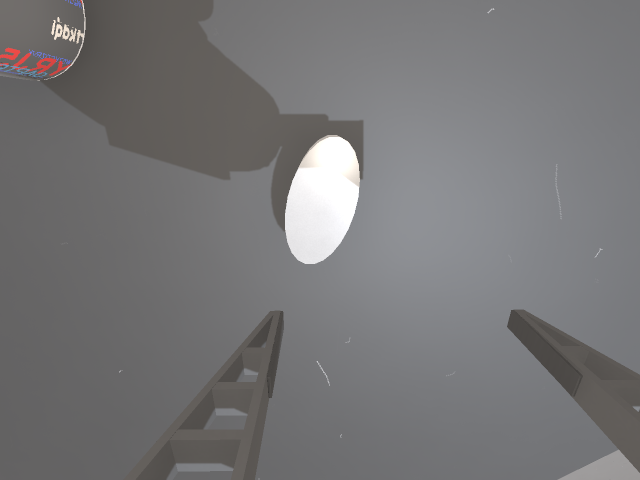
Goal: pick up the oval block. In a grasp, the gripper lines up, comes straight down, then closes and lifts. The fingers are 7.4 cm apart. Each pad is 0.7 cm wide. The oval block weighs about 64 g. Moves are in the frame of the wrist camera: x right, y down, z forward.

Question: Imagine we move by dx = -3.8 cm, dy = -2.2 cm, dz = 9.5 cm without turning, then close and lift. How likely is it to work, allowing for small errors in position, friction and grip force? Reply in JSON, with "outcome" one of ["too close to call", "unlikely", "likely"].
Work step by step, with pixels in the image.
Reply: Open fingertips: (242, 245) and (357, 245)
Their height above the table: 1.6 cm
Way in: clear.
The fingers overlap it by 1.6 cm from their tips.
They meet a corner or a slope.
That's too steep for friction to hold.
Answer: {"outcome": "unlikely"}

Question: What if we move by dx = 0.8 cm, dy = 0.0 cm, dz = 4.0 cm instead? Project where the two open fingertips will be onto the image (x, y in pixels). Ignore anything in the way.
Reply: (311, 296) and (471, 295)

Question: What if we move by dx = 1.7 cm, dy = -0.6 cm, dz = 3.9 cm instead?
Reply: (332, 284) and (493, 283)

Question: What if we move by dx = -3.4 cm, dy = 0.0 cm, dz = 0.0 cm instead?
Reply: (181, 319) and (406, 318)

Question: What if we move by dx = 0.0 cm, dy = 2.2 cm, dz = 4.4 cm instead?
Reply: (294, 340) and (450, 339)

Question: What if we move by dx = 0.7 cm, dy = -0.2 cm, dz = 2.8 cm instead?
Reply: (309, 297) and (484, 297)

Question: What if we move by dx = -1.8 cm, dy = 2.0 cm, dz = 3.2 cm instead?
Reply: (250, 346) and (420, 345)

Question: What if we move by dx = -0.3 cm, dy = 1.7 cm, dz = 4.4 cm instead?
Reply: (287, 330) and (442, 329)

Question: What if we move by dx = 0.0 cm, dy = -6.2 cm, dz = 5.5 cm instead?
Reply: (296, 169) and (441, 168)
